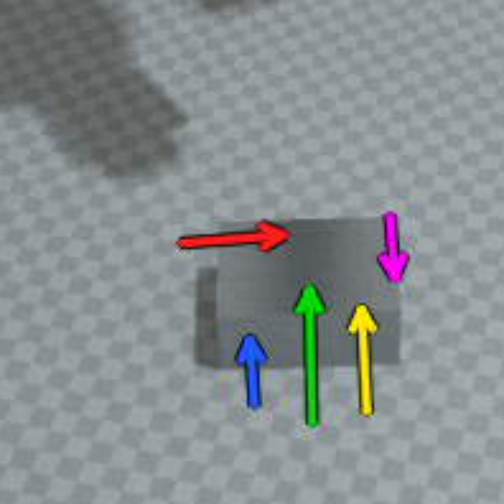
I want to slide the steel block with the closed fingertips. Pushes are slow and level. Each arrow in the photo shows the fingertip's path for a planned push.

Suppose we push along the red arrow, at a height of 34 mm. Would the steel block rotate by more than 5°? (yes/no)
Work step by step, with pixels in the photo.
The push goes from (182, 243) to (283, 234).
In the photo, it goes mostly right.
The center of mass is at (309, 293). Projected to the push's height, it's at (308, 272).
The push's line passes above the center of mass.
Pushing right, above the center of mass, turns it clockwise.
Answer: yes
